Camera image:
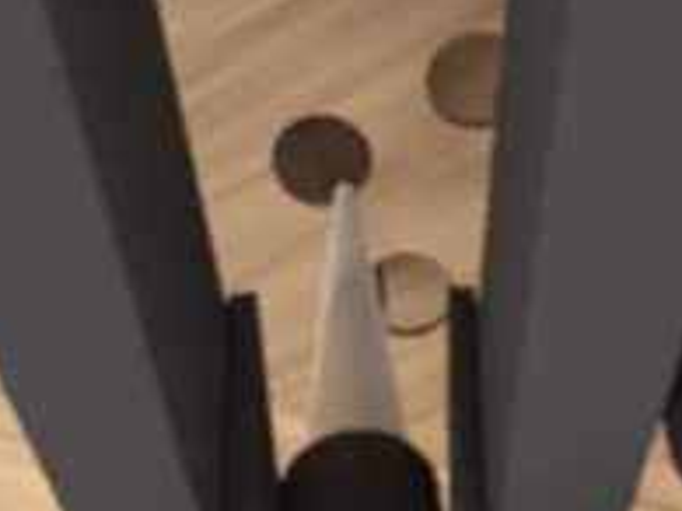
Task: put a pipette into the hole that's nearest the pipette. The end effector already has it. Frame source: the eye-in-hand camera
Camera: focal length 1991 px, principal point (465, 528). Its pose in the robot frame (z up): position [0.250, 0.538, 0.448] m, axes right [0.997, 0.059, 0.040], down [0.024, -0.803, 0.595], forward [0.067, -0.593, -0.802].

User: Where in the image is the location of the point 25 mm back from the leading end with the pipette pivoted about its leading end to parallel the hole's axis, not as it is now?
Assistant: (343, 325)
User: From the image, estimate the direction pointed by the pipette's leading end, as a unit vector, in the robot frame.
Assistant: [-0.03, -0.02, -1.00]
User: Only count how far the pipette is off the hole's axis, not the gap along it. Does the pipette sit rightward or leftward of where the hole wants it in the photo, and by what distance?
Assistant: Rightward, 2.4 mm
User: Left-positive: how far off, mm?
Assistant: -2.4 mm
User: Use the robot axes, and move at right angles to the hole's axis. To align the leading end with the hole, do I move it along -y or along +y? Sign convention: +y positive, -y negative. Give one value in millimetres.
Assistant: 3.1
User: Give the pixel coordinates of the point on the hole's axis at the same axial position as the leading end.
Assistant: (322, 162)
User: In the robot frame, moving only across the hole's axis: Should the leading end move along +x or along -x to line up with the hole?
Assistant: -x
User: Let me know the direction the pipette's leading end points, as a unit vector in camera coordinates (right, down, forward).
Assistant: [-0.07, -0.58, 0.81]
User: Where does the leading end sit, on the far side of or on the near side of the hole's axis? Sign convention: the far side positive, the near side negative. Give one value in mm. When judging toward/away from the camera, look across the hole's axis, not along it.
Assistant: 3.1
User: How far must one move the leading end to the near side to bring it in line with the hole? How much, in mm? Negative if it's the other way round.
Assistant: 3.1
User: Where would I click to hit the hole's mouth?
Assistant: (322, 161)
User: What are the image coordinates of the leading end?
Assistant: (345, 192)
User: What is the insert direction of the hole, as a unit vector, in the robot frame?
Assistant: [0.00, 0.00, -1.00]
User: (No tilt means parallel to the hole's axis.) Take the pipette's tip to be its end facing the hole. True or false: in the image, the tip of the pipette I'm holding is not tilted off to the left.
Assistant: False
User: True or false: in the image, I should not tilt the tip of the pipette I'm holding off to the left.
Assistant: True
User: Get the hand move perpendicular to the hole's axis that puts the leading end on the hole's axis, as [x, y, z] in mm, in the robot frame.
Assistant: [-2.3, 3.1, 0.0]
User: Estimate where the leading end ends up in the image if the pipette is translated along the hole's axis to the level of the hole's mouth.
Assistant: (345, 191)
